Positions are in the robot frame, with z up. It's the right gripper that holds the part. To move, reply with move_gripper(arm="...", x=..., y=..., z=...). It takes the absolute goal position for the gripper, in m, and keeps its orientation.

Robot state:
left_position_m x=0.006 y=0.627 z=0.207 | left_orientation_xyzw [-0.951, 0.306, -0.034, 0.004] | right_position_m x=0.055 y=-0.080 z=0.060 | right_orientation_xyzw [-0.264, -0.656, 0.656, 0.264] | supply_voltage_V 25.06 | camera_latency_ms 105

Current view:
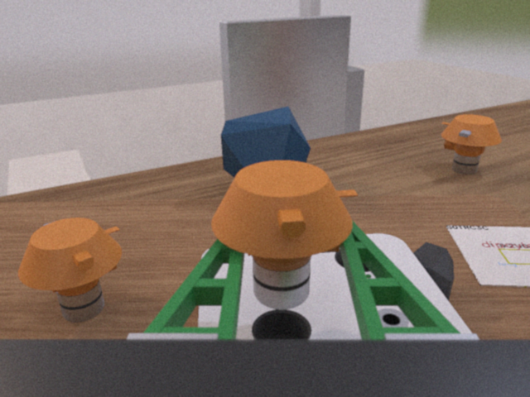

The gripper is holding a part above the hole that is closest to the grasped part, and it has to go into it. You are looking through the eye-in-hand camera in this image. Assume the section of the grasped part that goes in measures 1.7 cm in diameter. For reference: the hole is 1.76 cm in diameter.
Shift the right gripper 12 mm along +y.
move_gripper(arm="right", x=0.055, y=-0.068, z=0.060)
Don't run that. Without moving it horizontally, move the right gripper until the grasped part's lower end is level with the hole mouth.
move_gripper(arm="right", x=0.055, y=-0.080, z=0.045)
